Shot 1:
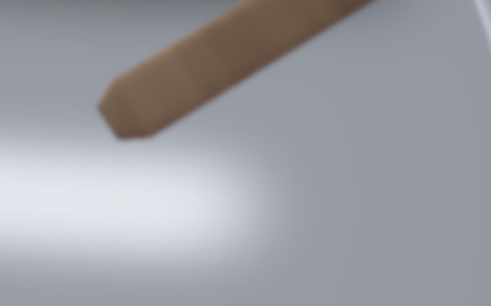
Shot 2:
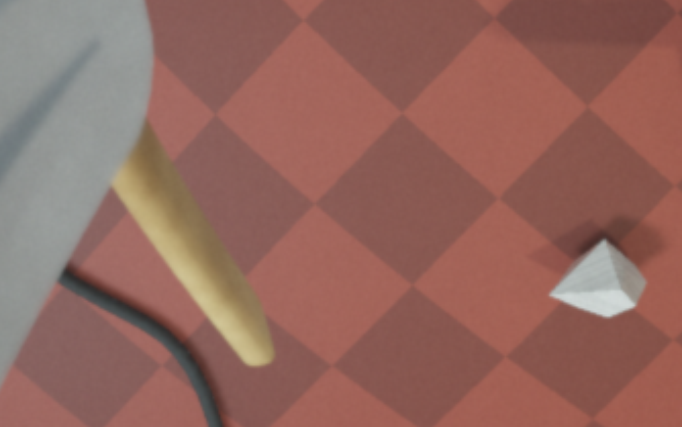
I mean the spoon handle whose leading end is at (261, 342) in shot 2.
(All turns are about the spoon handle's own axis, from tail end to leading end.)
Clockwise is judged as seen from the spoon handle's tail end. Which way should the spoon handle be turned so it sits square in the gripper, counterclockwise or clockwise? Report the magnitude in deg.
clockwise, 27 deg
